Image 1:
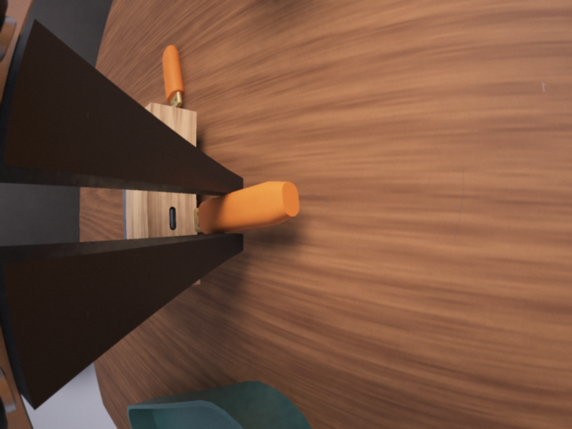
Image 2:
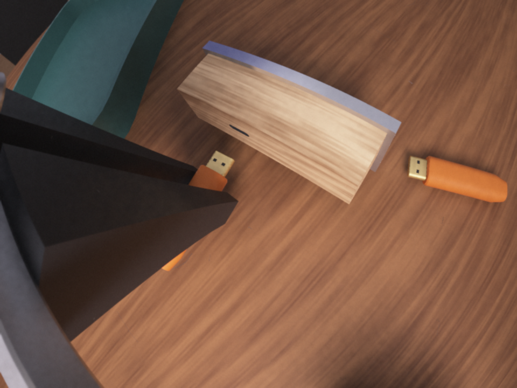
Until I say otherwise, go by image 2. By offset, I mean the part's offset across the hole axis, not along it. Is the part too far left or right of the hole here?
right
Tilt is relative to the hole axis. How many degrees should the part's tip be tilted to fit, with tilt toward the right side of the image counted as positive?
4°
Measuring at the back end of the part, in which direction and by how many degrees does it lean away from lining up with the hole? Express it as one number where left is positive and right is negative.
-4°
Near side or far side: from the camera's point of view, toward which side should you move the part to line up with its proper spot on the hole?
Near side
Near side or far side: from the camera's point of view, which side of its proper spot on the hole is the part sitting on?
Far side
